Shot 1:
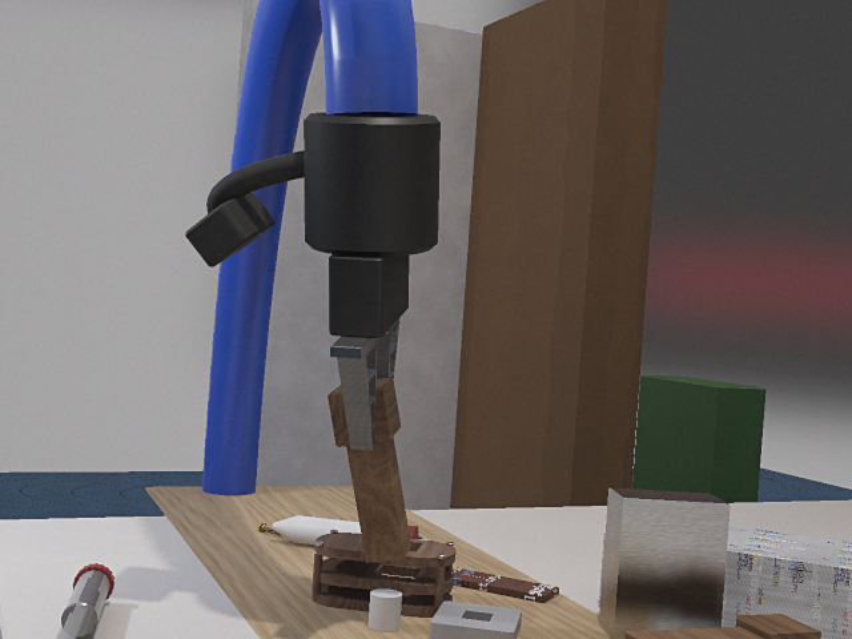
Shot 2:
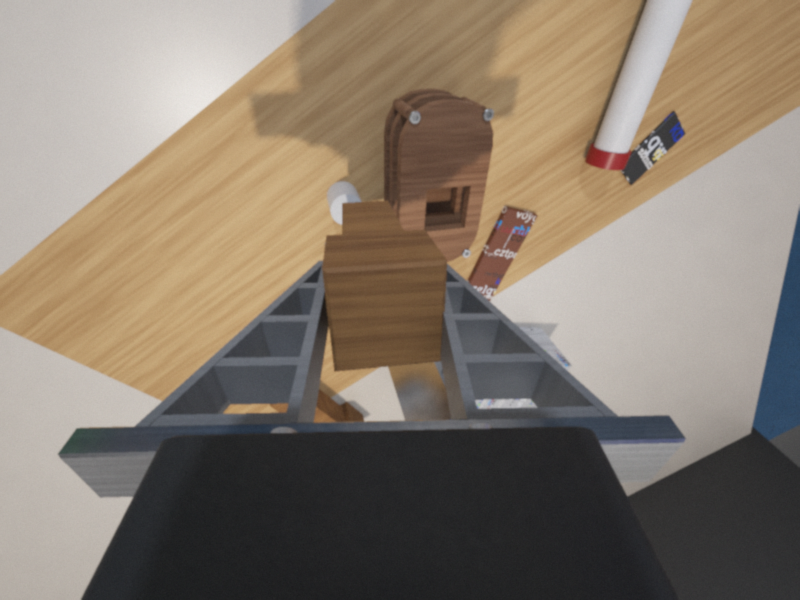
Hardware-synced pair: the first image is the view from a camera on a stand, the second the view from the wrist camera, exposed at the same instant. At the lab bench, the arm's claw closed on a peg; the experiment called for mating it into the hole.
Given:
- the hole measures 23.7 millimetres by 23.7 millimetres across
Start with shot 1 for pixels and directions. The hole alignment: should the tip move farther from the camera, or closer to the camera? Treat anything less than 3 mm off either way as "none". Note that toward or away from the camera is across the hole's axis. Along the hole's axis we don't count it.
Farther
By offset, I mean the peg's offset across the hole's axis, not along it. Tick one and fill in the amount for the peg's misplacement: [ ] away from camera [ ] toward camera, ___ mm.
Toward camera, 43.4 mm
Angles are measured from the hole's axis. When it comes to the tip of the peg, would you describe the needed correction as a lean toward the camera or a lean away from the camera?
Toward
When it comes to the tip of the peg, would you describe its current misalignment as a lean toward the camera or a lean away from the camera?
Away
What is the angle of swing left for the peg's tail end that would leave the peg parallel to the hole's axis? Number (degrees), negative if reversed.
-13
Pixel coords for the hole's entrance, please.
[400, 545]
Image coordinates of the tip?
[389, 554]
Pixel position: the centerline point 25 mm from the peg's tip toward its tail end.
[381, 511]
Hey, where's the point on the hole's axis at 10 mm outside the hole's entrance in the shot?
[401, 528]
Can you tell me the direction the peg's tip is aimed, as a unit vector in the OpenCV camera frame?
[0.16, 0.98, 0.11]
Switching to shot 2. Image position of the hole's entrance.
[446, 209]
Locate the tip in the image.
[366, 224]
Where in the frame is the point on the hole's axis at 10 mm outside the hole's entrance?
[453, 217]
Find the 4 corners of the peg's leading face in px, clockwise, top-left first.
[342, 202], [387, 200], [389, 244], [345, 246]
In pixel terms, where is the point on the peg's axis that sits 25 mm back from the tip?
[369, 239]
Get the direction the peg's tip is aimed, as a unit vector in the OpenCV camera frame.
[-0.13, -0.44, 0.89]
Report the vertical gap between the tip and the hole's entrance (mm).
4.6
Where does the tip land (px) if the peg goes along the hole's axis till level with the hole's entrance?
[364, 220]
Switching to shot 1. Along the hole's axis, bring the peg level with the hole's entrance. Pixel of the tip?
[388, 562]
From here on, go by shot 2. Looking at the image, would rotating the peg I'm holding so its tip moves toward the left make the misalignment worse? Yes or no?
No
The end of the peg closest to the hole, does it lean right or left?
It leans right.
